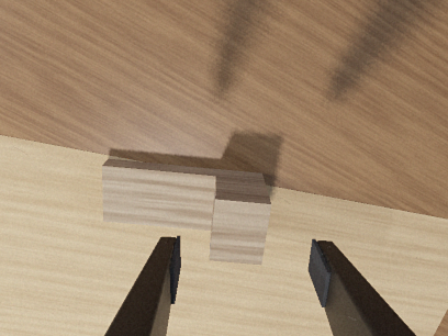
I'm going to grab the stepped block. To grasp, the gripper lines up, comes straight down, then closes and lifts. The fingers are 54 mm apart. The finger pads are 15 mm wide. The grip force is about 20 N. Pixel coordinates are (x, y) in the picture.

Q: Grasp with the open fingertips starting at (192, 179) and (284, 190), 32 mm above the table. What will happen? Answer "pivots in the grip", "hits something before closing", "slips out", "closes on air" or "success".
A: success
